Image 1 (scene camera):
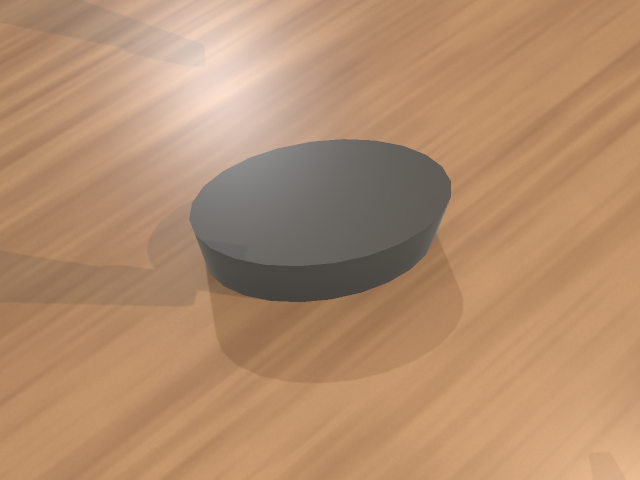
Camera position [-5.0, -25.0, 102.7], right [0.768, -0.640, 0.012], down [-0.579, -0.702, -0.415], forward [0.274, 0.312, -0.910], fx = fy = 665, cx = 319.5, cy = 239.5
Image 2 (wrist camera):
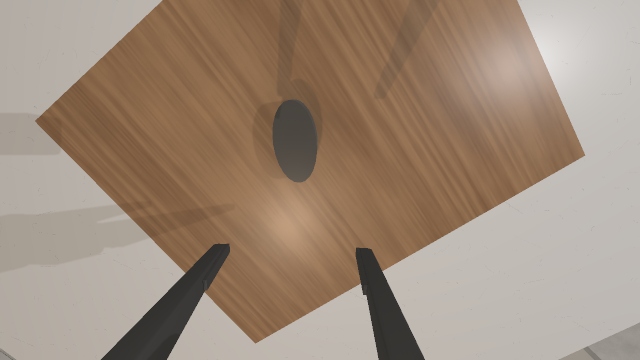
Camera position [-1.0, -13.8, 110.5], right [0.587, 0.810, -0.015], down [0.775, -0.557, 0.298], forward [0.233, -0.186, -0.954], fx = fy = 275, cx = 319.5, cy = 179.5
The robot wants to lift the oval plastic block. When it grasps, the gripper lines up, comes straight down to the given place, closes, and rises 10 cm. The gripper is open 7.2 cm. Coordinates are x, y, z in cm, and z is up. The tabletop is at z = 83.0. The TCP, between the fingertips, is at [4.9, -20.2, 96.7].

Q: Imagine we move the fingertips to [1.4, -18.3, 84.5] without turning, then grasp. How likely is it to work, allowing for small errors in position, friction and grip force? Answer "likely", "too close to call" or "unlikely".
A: likely
